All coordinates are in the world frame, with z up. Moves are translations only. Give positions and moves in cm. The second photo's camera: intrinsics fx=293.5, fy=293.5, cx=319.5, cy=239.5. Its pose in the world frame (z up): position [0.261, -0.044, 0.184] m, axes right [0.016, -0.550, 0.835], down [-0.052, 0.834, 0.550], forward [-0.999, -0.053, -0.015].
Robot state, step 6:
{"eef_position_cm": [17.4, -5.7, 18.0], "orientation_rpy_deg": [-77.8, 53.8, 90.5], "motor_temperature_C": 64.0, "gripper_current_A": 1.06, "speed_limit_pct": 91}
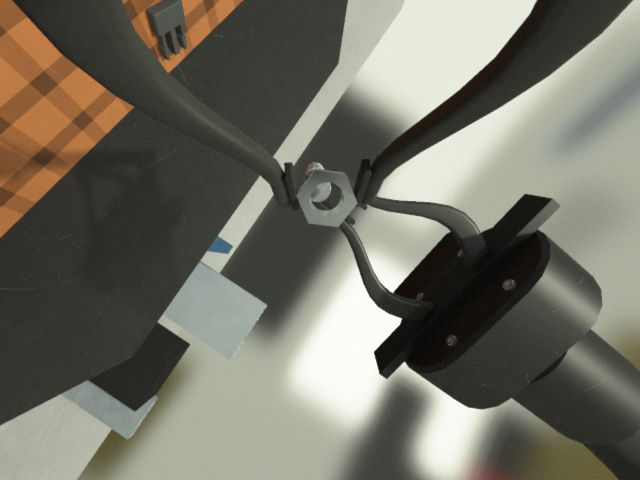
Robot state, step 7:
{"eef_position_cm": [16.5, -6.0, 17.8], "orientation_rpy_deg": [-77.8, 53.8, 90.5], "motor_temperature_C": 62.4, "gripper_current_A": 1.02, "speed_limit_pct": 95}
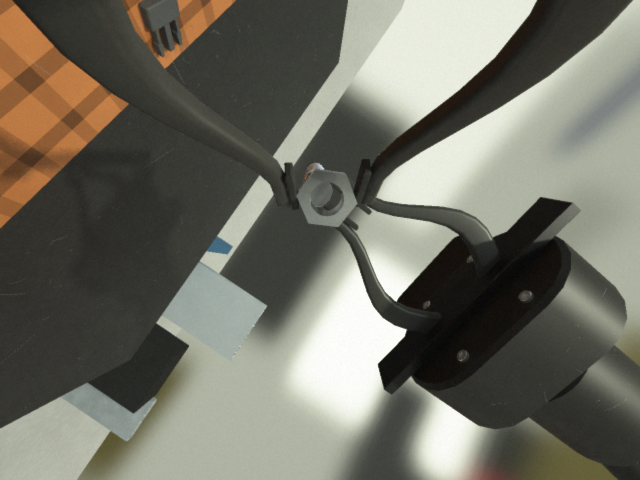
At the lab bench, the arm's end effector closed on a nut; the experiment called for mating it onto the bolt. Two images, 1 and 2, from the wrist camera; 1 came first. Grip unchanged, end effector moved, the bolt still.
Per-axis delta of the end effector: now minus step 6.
[-0.9, -0.3, -0.2]
